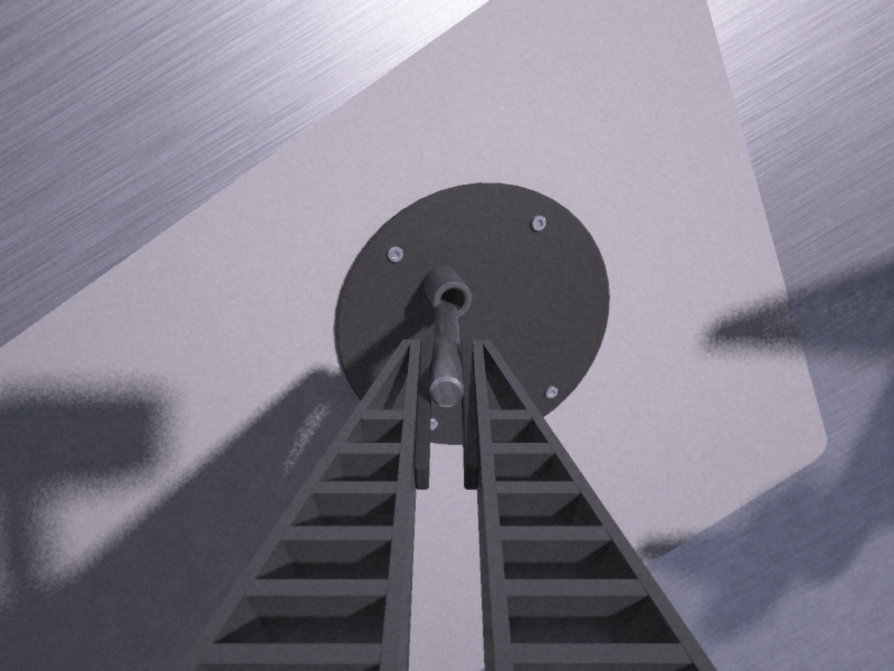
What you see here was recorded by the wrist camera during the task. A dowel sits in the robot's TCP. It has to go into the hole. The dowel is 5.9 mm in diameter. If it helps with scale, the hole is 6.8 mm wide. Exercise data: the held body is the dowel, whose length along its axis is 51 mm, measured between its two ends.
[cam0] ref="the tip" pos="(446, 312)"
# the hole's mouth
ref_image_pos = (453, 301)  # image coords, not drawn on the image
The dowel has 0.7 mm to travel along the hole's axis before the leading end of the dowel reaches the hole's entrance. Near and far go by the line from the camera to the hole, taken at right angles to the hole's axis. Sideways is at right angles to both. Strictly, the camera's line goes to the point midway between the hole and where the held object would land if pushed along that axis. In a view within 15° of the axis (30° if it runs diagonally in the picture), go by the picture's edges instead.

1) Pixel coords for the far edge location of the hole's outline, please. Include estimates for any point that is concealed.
(459, 311)

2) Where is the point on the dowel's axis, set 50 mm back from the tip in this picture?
(446, 390)

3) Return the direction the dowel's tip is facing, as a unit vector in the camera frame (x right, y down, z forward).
[0.00, -0.31, 0.95]

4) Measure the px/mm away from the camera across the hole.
3.4

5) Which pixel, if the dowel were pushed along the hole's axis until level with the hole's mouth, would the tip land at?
(446, 311)

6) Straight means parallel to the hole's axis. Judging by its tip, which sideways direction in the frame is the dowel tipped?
Right

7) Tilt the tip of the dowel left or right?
Left

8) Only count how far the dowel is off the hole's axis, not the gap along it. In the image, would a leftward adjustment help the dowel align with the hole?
No

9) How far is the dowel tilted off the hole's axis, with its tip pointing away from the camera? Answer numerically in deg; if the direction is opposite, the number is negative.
+12

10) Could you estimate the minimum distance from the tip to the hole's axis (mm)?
3 mm
